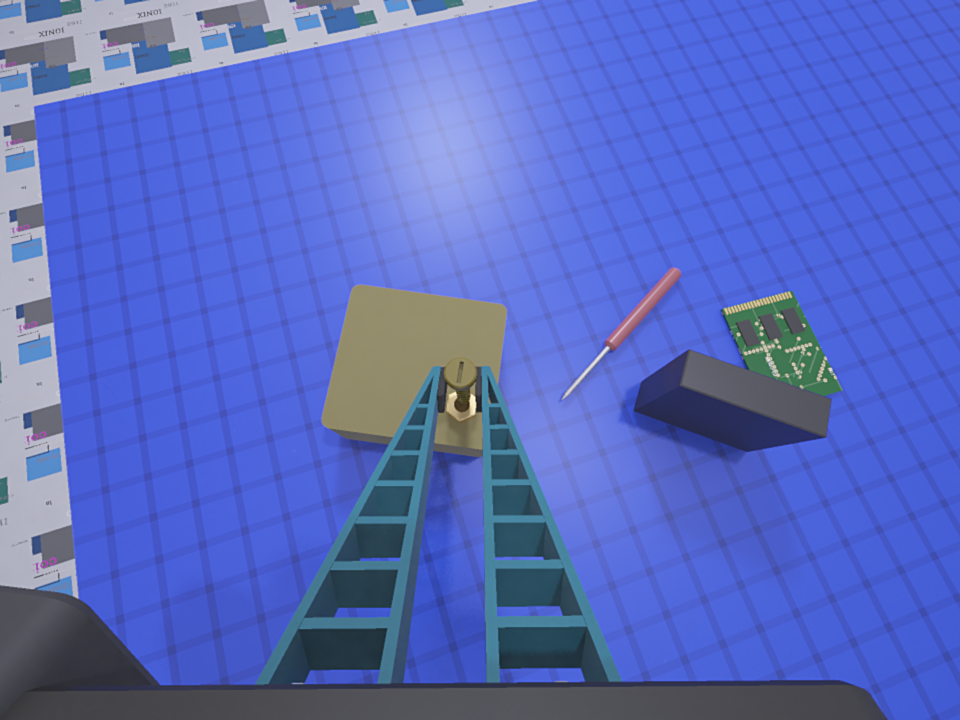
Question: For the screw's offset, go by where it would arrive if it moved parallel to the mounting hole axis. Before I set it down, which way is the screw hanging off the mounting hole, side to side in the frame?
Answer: Right
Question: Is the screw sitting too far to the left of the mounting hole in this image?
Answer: No
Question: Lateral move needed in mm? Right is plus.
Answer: -0.8 mm
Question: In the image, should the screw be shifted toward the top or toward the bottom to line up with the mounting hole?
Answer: Toward the bottom
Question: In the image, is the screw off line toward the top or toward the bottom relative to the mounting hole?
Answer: Toward the top
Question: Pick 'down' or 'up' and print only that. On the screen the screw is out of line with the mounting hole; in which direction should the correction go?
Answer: down
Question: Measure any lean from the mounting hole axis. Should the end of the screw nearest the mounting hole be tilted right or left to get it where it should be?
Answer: left
